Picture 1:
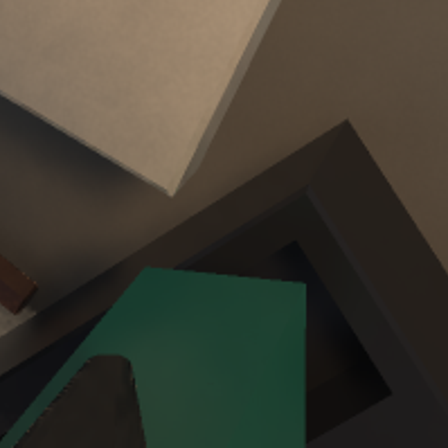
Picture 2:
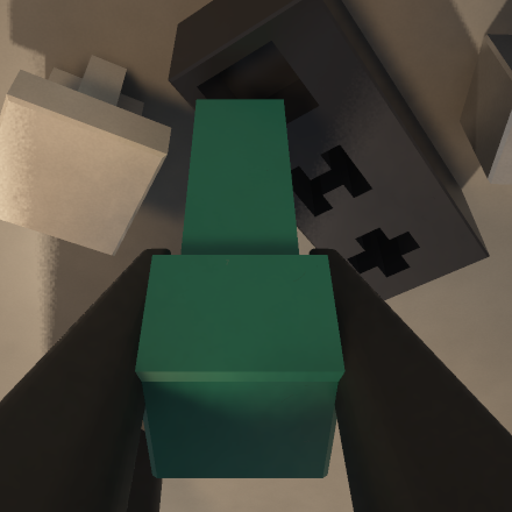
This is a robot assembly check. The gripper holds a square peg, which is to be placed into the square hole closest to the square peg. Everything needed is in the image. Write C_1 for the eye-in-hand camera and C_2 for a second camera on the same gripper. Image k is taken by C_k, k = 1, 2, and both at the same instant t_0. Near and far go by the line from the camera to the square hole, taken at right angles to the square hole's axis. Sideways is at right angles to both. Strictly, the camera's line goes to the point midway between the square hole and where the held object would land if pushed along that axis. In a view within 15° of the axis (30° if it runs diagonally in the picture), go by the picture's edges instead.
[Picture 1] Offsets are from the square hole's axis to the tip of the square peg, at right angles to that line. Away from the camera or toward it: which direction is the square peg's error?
Toward the camera.

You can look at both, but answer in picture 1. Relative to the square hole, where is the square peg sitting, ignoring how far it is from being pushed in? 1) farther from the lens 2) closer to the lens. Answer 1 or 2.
2

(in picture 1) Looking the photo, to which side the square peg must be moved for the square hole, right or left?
Right

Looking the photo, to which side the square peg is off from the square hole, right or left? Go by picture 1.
Left

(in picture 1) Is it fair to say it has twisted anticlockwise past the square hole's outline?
No

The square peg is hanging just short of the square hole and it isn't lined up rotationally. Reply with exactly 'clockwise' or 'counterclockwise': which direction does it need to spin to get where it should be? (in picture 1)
counterclockwise
